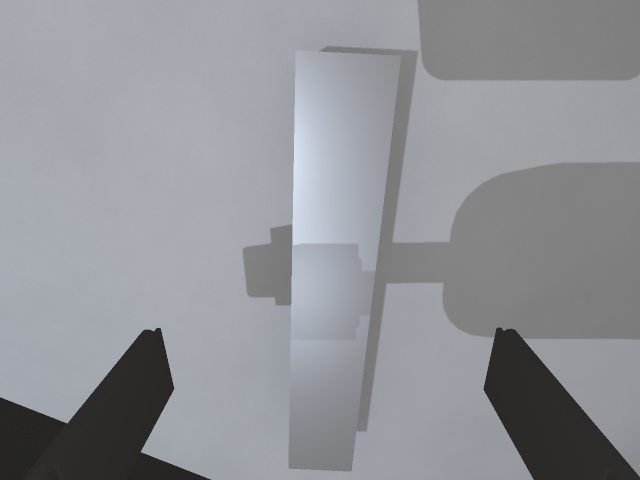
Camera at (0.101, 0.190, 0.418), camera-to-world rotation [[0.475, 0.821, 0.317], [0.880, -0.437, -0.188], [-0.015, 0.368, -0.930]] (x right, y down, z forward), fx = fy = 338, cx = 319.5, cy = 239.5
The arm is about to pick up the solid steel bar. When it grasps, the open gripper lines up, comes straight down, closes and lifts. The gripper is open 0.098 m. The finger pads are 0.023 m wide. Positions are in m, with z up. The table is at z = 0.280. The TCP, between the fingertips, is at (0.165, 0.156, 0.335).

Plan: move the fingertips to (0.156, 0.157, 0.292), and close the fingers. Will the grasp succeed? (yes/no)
yes
